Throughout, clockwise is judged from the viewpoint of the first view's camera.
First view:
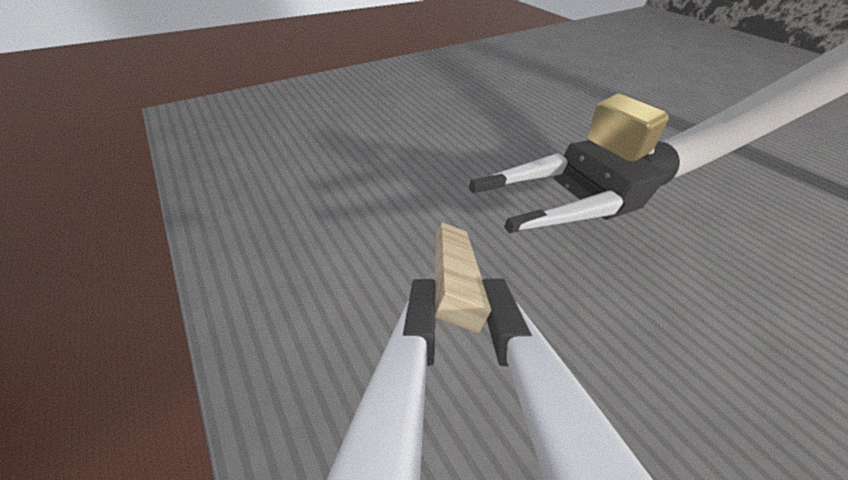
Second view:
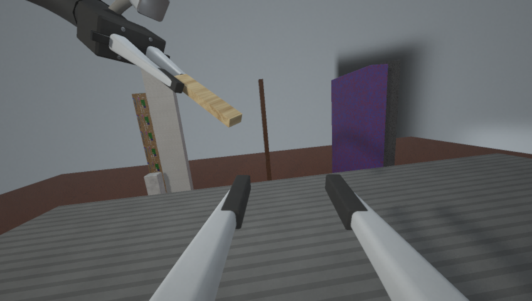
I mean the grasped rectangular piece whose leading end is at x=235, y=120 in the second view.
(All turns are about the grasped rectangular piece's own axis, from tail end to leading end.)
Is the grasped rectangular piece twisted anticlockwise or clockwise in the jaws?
Clockwise
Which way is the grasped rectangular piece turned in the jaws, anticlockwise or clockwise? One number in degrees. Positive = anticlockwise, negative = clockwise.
-22
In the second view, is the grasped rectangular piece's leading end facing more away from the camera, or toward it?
Toward
